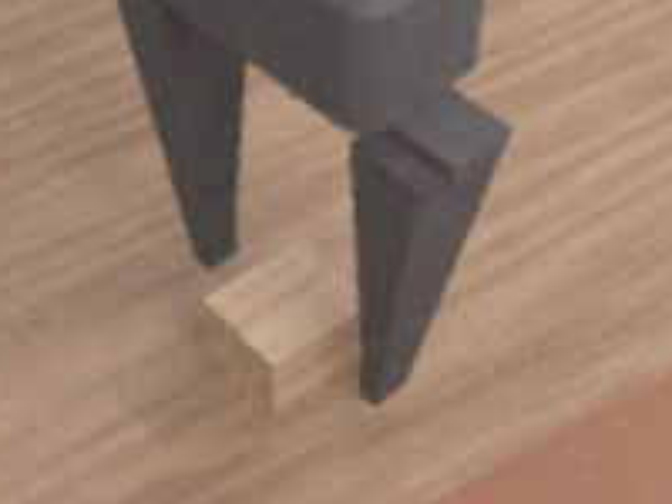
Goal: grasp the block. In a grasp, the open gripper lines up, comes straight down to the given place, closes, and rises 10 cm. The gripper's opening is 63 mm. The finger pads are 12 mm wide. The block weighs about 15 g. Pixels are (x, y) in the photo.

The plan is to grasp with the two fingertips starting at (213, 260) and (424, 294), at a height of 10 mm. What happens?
It slips out as the fingers close.
